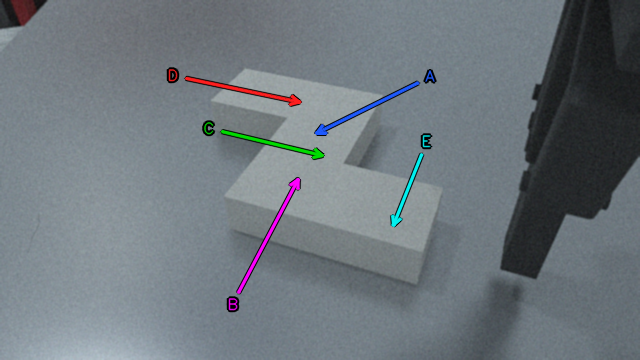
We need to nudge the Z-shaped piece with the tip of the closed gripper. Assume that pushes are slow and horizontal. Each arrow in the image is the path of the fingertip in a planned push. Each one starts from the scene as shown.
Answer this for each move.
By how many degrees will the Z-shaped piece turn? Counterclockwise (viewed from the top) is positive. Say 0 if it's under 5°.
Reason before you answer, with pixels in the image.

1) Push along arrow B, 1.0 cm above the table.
Center of mass: (313, 155)
Path: (238, 292) to (298, 179)
The line of the push goes through the center of mass.
That leaves almost no lever to turn it.
Answer: 0

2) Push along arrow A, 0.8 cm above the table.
Center of mass: (313, 155)
Path: (417, 83) to (316, 132)
Looking along the push, its line passes 1.0 cm right of the center of mass.
Pushing on the right turns it counterclockwise.
Answer: 8
